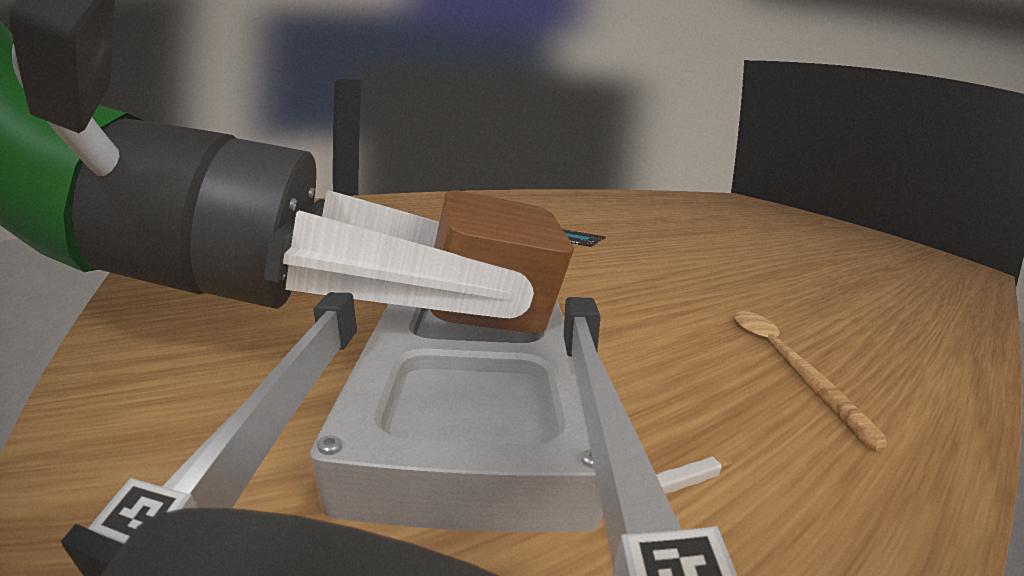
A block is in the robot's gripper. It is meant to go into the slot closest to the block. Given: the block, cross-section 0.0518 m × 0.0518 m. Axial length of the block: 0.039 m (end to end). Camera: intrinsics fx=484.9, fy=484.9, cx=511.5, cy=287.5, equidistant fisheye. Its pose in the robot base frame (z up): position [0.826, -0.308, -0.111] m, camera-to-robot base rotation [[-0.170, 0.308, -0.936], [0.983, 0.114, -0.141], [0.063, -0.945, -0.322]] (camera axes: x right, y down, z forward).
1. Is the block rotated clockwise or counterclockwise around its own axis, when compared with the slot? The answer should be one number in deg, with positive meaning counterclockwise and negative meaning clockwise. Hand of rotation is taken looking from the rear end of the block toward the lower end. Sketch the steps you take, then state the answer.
Across its lower end, its midline runs from (429, 288) to (538, 304)
Matched to the slot, that would run from (429, 284) to (539, 308)
So it's rolled about 9° counterclockwise
Final answer: 9
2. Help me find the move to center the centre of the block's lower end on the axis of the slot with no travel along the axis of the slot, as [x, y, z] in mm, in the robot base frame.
[0.6, -2.9, 0.0]
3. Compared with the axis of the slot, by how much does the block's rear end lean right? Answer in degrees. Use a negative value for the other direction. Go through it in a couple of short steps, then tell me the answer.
Lower end at (485, 296)
30 mm back along its center line: (501, 237)
If it were straight, that would be at (488, 232)
The difference has a component of 12.9 px right
At about 2.3 px/mm, that's 12.9 / 2.3 = 5.6 mm
Its rear end leans asin(5.6 / 30) = 11° that way, so its lower end points left
Final answer: 11
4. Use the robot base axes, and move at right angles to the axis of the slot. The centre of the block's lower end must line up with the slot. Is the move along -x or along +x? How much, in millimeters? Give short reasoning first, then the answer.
Move right ≈ -3.0 mm, along [-0.21, 0.98, 0.00]
Move farther from the camera ≈ 0.0 mm, along [-0.98, -0.21, 0.00]
x: -3.0 × -0.21 + 0.0 × -0.98 = 0.6 mm
Final answer: 0.6 mm +x
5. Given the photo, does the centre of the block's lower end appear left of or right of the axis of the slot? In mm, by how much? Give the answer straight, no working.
3.0 mm right
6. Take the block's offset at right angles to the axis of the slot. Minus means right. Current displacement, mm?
-3.0 mm
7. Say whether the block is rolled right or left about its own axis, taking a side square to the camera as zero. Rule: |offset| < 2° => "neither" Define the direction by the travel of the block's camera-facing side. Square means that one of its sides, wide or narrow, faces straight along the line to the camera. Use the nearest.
Right
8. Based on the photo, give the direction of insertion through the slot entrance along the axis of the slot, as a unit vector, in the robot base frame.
[0.00, 0.00, -1.00]
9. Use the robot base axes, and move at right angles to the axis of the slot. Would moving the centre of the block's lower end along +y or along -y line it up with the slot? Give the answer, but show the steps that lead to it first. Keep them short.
Move right ≈ -3.0 mm, along [-0.21, 0.98, 0.00]
Move farther from the camera ≈ 0.0 mm, along [-0.98, -0.21, 0.00]
y: -3.0 × 0.98 + 0.0 × -0.21 = -2.9 mm
Final answer: -y
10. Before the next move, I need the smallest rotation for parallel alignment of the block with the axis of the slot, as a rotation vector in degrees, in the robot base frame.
[12, -7, 0]
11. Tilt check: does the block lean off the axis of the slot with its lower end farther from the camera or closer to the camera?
Farther
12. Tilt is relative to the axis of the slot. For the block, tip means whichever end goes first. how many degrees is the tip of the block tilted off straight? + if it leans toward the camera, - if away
-9°
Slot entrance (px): (477, 314)
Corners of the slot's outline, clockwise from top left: (426, 291), (532, 296), (542, 342), (409, 335)
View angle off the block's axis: 61°
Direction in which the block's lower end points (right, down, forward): [-0.25, 0.86, 0.45]
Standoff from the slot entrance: 8.8 mm
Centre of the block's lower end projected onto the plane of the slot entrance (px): (484, 314)
